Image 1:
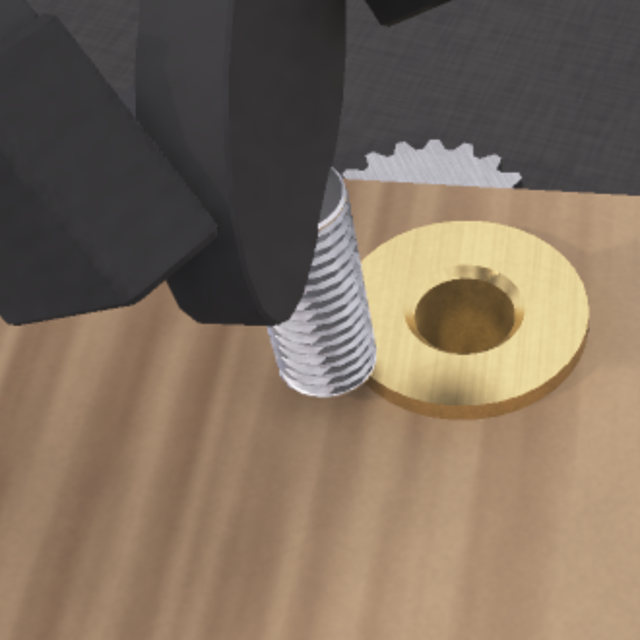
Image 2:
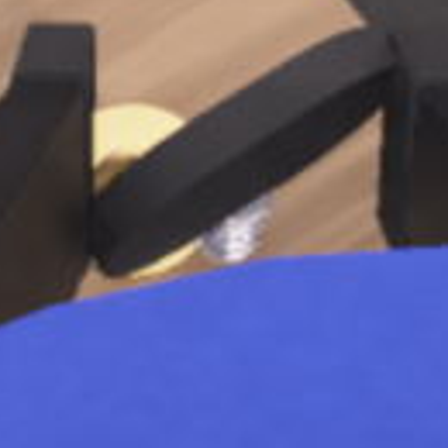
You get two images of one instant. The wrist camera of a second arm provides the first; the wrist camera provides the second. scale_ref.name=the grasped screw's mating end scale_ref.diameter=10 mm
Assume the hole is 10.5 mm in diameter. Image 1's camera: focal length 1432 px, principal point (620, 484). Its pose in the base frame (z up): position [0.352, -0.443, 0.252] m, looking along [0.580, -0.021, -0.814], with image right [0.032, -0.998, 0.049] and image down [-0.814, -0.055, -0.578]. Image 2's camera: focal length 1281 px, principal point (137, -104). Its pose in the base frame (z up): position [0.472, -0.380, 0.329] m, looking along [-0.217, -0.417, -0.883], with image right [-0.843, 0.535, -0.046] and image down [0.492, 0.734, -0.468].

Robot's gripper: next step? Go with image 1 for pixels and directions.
Shift the grasped screw 14 mm right and 6 mm away from the camera. Then guide it straight in.
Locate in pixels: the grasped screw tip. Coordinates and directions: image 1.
(328, 361)
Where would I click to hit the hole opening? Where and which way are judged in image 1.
(464, 308)
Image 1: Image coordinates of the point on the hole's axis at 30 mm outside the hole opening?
(450, 74)
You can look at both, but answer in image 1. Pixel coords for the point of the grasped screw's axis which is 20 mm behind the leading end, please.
(296, 221)
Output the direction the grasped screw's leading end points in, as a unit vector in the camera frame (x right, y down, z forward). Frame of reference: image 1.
[-0.03, 0.55, 0.84]
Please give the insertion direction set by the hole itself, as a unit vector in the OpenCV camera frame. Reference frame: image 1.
[-0.05, 0.58, 0.81]
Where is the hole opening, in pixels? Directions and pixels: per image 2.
(131, 188)
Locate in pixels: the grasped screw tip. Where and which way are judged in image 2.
(226, 229)
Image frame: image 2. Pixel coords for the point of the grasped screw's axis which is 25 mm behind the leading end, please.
(237, 182)
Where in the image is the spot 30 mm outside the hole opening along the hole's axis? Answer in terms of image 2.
(119, 125)
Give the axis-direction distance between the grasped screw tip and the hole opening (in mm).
0
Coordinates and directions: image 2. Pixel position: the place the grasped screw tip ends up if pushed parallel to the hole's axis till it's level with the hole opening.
(226, 229)
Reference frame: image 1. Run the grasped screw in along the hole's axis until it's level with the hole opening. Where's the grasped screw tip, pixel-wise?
(329, 363)
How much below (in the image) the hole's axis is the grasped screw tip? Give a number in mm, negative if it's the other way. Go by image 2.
+6
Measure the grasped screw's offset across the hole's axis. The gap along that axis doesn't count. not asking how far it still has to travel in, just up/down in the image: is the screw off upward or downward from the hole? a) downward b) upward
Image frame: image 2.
a
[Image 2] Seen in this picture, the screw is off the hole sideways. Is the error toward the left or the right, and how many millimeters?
Toward the right, 14 mm
